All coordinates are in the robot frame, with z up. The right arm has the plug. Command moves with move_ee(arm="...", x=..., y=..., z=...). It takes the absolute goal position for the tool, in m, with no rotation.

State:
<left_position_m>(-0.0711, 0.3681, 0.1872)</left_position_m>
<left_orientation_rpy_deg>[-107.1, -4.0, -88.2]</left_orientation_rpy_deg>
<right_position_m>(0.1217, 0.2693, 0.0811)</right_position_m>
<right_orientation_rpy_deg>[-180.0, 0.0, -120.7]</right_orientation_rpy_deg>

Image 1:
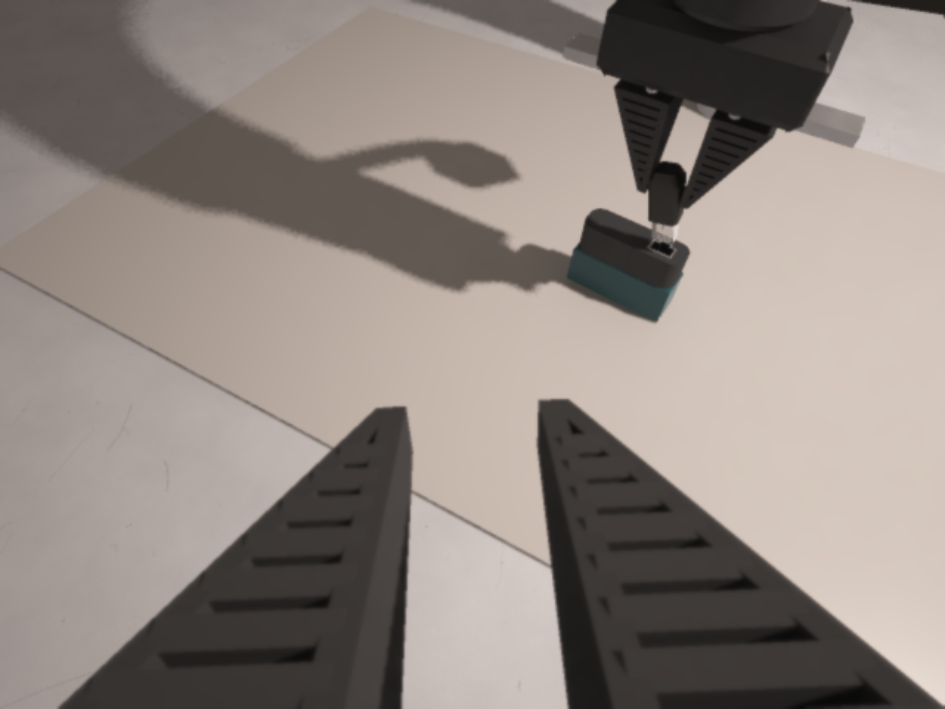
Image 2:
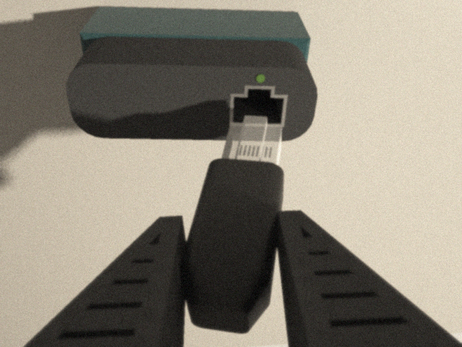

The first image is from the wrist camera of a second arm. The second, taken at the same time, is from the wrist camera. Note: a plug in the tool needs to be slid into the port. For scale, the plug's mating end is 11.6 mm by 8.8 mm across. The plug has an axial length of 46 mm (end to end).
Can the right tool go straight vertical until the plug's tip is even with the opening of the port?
move_ee(arm="right", x=0.1217, y=0.2693, z=0.0719)

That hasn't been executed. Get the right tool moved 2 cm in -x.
move_ee(arm="right", x=0.1017, y=0.2693, z=0.0811)
